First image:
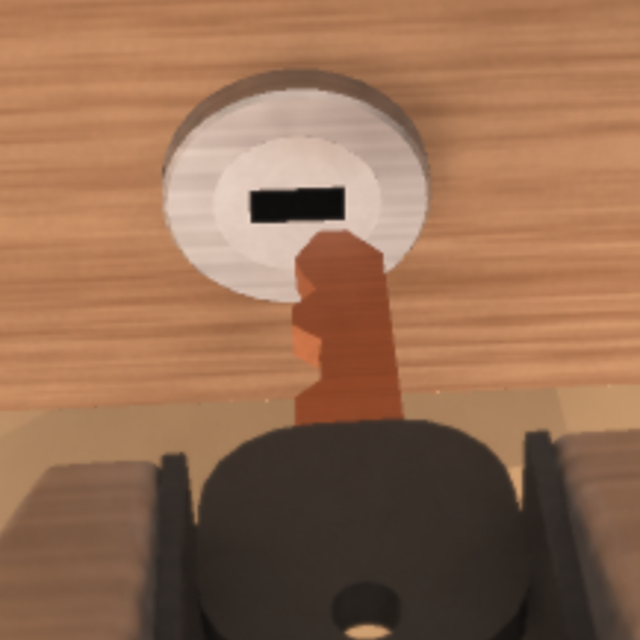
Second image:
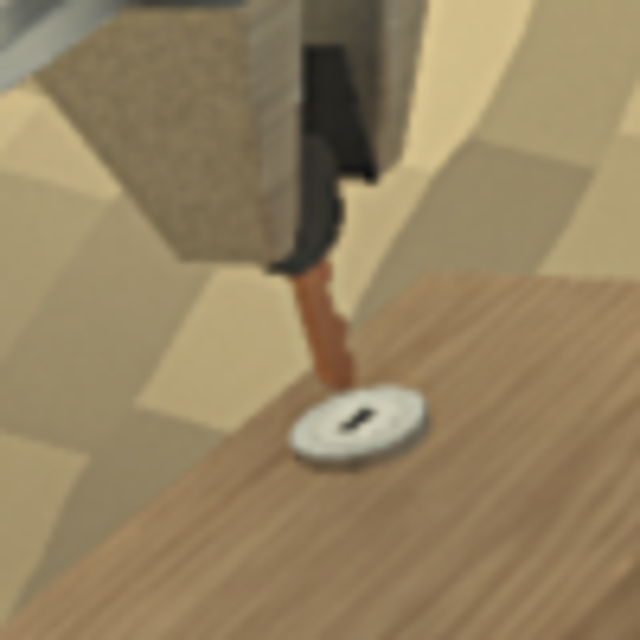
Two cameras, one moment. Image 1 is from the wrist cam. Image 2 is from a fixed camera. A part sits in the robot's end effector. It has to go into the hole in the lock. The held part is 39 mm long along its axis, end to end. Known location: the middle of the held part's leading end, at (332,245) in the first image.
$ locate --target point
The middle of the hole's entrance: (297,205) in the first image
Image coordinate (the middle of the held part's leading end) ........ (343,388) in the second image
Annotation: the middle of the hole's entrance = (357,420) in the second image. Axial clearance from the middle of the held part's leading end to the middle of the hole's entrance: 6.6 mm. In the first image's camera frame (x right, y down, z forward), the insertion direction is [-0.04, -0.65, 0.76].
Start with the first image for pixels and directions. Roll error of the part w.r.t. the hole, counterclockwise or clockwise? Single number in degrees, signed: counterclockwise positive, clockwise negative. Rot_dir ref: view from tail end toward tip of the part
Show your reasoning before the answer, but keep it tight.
Across its tip, its midline runs from (318,246) to (346,244)
Matched to the hole, that would run from (318,246) to (346,245)
So it's rolled about 1° counterclockwise
Answer: 1
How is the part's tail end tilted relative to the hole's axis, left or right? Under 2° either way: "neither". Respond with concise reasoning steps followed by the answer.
Tip at (332,245)
30 mm back along its center line: (360,557)
If it were straight, that would be at (359,569)
The difference has a component of 1.7 px right
At about 17.18 px/mm, that's 1.7 / 17.18 = 0.1 mm
Its tail end leans asin(0.1 / 30) = 0° that way
Answer: neither
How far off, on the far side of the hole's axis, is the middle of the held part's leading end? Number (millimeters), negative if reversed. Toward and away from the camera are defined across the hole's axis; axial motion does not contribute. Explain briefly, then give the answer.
The first image: tip at (332,245), hole at (297,205)
The second image: tip at (343,388), hole at (357,420)
Let g be the gap along the axis, d the offset away from the first image's camera, and s the offset to the right in the first image
s ≈ 2.4 mm
In the first image it looks 3.1 mm out along the axis: 0.61 g + 0.79 d - 0.01 s = 3.1
In the second image it looks 4.9 mm out along the axis: 0.91 g + 0.27 d - 0.32 s = 4.9
Solving: g = 6.6 mm, d = -1.1 mm
Answer: -1.1
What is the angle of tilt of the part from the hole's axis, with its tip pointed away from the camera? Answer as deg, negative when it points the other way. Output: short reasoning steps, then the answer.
If it were straight, the part would be seen about 39° from end-on
It's seen about 37° from end-on
Its tail end leans 39 - 37 = 2° towards the camera, so its tip points away from the camera
Answer: 2
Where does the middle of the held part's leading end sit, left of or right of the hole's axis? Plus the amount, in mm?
right, 2.4 mm
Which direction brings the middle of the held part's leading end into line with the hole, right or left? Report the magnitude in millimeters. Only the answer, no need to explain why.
left, 2.4 mm
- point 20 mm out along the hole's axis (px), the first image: (308,388)
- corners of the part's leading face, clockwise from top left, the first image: (318,231), (346,229), (347,259), (319,261)
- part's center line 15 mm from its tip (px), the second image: (317,297)
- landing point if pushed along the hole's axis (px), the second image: (355,429)
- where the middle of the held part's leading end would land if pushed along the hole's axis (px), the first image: (328,190)
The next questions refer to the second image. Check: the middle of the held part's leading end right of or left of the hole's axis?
left
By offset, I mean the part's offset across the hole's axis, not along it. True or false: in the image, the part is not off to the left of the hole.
False
